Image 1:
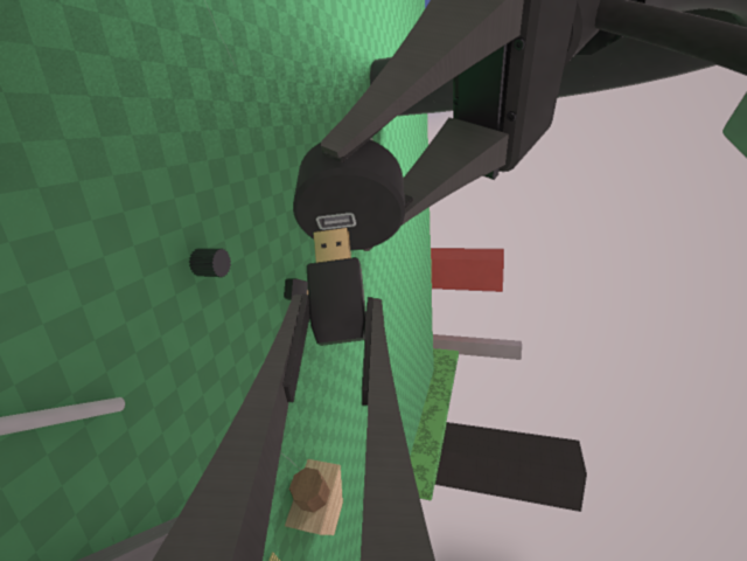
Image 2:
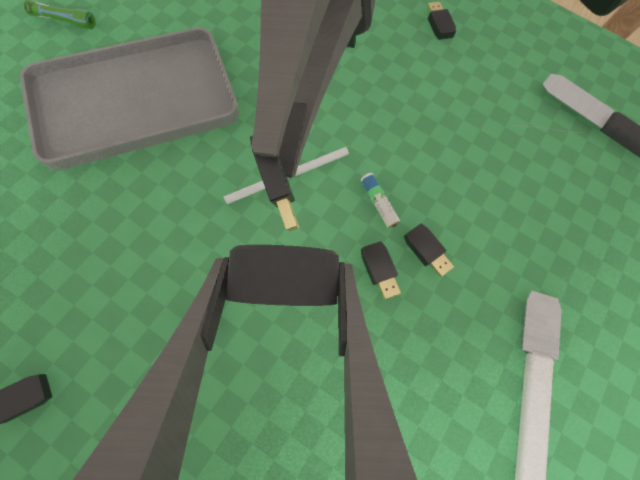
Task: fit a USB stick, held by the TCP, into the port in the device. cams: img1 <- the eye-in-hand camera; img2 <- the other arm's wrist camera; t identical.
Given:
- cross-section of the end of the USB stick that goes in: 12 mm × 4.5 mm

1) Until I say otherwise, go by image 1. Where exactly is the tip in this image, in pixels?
[331, 232]
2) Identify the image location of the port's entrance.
[336, 221]
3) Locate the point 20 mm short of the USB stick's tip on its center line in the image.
[336, 285]
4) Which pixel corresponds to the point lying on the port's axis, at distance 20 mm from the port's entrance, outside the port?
[333, 262]
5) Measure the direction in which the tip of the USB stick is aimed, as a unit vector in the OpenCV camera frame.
[-0.11, -0.96, 0.27]
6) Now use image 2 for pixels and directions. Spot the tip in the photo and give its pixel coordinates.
[293, 229]
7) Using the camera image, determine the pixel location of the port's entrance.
[282, 250]
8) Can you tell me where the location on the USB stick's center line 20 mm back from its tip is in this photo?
[277, 183]
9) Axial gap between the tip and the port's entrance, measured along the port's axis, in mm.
9.1 mm
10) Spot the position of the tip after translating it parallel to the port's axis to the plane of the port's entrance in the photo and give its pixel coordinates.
[291, 251]
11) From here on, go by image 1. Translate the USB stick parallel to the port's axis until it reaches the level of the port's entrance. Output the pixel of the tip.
[332, 214]
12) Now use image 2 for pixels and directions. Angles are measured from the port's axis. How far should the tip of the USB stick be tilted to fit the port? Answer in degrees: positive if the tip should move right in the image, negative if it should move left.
-22°
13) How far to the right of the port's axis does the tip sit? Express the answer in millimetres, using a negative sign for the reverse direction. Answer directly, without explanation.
3.9
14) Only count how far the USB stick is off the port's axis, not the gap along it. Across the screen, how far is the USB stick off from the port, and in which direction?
3.9 mm to the right
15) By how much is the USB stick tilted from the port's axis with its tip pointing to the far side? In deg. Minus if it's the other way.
1
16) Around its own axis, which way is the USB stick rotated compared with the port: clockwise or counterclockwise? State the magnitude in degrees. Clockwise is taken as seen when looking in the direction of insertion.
3° clockwise
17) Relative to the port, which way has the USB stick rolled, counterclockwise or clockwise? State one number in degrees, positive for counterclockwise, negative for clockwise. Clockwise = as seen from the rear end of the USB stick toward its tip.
-3
